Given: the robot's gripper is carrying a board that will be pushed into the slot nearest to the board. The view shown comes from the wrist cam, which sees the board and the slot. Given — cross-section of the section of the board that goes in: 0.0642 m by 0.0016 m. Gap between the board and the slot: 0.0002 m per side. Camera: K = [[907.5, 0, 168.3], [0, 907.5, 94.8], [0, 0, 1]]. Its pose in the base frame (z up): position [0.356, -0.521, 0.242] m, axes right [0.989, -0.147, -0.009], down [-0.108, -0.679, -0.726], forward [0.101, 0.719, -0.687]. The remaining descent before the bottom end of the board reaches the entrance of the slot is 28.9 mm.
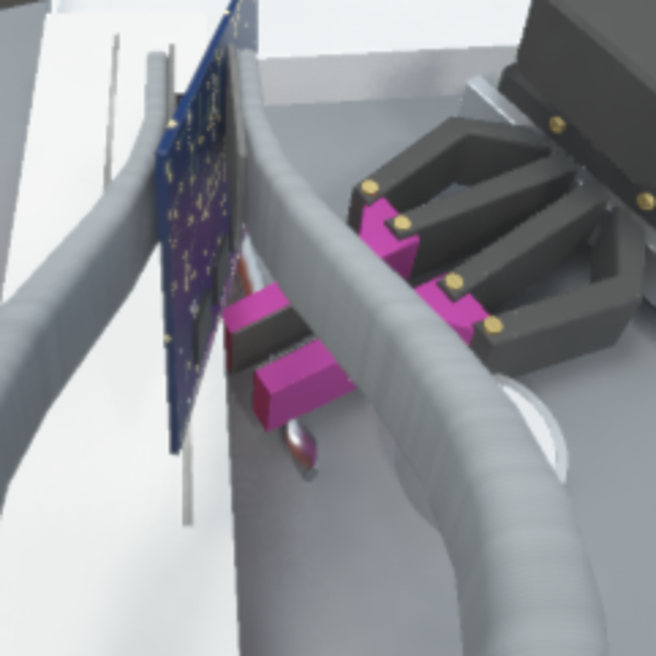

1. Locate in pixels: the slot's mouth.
(186, 368)
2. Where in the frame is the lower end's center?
(218, 312)
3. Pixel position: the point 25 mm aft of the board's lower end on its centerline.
(218, 204)
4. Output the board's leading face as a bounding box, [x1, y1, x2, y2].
[171, 210, 253, 451]
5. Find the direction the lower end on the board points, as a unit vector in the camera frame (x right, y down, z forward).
[0.03, 0.86, 0.51]
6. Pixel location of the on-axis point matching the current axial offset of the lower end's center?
(186, 288)
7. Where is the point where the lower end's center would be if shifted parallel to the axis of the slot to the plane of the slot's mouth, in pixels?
(214, 390)
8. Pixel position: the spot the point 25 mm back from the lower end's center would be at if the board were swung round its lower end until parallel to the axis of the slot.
(223, 227)
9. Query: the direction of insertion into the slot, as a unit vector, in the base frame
[0.00, 0.00, -1.00]
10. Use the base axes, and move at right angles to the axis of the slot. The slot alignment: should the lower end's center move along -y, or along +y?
+y
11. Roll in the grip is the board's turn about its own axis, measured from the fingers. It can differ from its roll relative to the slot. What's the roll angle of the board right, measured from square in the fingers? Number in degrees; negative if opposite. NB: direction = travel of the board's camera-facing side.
-15
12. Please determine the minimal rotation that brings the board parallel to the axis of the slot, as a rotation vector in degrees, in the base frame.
[13, 0, 0]
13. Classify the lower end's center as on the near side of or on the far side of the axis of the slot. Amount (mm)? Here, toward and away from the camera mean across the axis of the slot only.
4.9 mm to the near side
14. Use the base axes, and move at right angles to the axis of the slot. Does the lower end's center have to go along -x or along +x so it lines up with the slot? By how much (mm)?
5.0 mm -x
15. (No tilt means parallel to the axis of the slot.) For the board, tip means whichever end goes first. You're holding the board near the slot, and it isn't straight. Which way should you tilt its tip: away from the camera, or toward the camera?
away
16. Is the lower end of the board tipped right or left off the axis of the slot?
Right
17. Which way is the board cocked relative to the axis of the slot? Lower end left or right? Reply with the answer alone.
Right
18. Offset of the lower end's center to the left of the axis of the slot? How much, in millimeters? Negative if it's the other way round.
-6.1
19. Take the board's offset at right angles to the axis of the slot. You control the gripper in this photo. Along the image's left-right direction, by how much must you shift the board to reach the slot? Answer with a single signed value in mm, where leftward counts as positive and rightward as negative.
+6.1 mm
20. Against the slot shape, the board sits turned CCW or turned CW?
CW
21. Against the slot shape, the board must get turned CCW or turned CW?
CCW
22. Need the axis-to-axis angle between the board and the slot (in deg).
13
